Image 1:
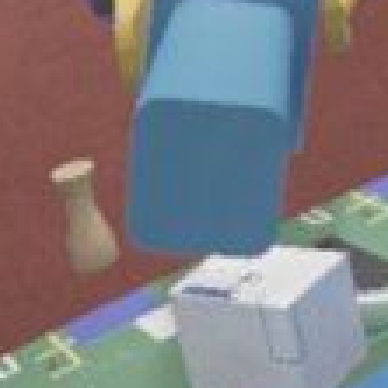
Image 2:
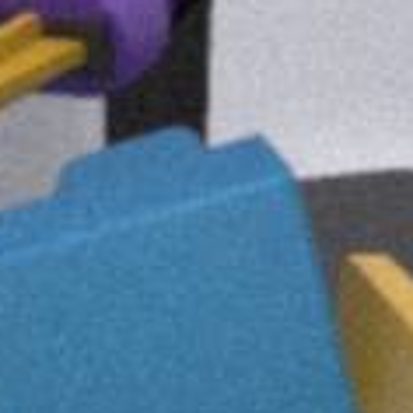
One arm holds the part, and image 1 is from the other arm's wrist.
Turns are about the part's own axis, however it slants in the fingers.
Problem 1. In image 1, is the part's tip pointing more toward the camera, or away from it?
Toward
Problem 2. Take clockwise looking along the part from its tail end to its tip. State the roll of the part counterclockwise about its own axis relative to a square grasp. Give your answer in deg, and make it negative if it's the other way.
17
